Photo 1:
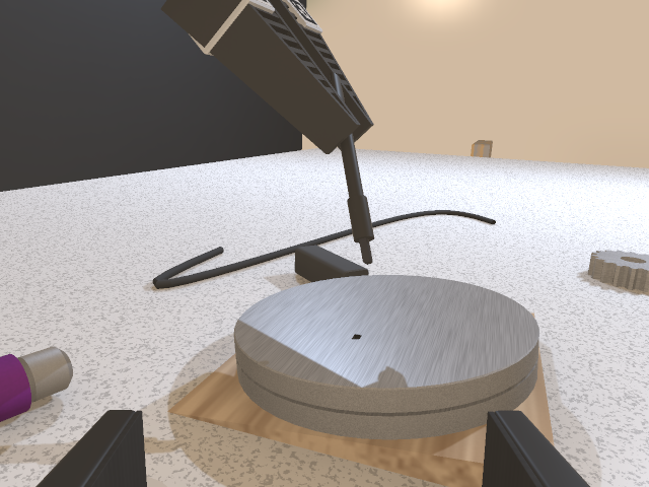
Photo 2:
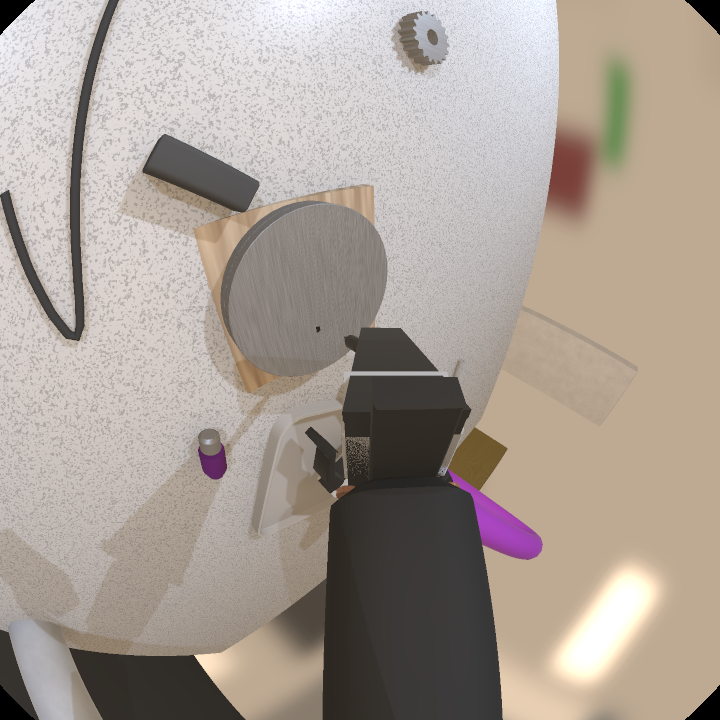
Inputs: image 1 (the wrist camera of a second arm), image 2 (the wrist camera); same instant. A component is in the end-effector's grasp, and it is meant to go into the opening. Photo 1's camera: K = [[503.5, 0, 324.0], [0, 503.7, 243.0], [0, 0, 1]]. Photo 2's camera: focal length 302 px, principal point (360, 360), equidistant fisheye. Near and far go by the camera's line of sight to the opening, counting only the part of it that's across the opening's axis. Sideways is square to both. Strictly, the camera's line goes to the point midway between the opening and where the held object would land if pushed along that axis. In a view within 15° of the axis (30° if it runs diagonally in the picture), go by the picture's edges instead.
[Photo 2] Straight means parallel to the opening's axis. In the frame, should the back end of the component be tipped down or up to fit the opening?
down
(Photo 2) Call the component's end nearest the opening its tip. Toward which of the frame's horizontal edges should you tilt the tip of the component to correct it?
Toward the top edge
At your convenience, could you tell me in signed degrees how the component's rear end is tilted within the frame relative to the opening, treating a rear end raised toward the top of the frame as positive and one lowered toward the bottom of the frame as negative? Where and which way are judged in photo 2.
+2°
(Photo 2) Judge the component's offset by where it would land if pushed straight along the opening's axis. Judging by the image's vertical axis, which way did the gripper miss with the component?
Up
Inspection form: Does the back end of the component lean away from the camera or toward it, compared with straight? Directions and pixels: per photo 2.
The back end leans 30° toward the camera.
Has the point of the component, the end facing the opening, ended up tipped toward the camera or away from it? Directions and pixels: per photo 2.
Away from it
